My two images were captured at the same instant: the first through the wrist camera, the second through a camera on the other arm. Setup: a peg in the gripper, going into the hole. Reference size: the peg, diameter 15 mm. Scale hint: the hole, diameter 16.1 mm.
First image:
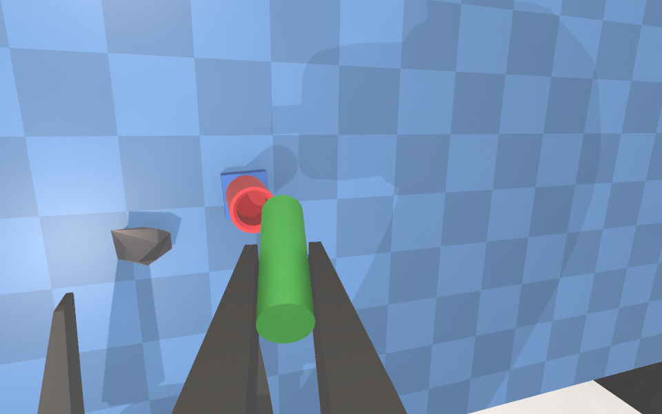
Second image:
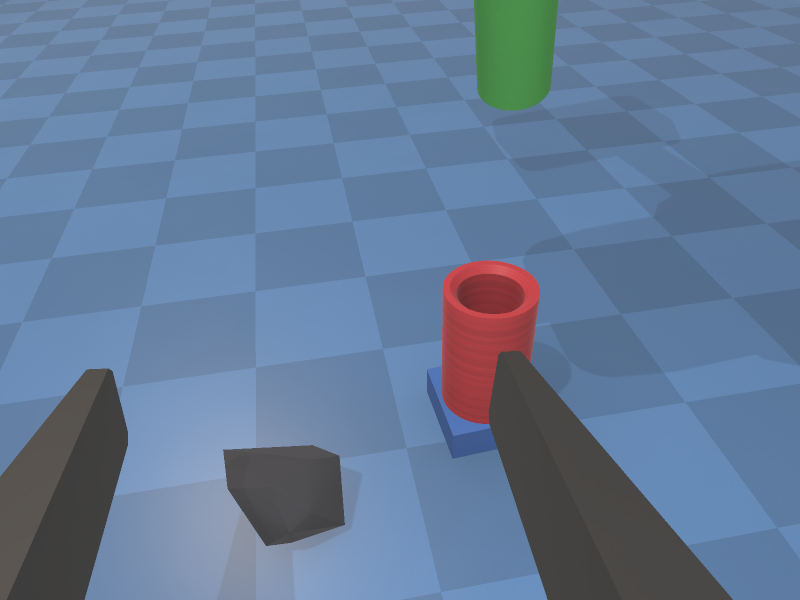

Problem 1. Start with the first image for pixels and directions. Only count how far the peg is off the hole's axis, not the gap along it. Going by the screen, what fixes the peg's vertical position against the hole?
Bring it lower

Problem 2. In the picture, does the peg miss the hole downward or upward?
It misses upward in the picture.

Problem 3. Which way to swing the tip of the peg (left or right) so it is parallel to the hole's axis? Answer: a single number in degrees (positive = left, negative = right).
9.9

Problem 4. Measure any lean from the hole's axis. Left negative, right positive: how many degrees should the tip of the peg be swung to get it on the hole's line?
-9.9°

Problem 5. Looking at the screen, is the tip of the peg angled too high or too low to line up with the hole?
Too high

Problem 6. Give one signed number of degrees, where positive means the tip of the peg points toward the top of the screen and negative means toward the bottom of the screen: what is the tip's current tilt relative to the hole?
19.0
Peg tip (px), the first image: (282, 212)
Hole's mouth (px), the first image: (254, 210)
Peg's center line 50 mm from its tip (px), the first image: (285, 320)
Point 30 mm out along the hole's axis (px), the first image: (263, 228)
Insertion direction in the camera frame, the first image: [-0.31, -0.23, 0.92]
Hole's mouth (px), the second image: (491, 287)
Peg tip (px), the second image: (513, 84)
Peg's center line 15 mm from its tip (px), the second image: (515, 20)
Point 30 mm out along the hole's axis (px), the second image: (499, 172)
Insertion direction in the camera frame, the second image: [0.04, 0.79, 0.62]
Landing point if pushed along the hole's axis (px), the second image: (499, 262)
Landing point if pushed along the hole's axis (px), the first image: (264, 189)
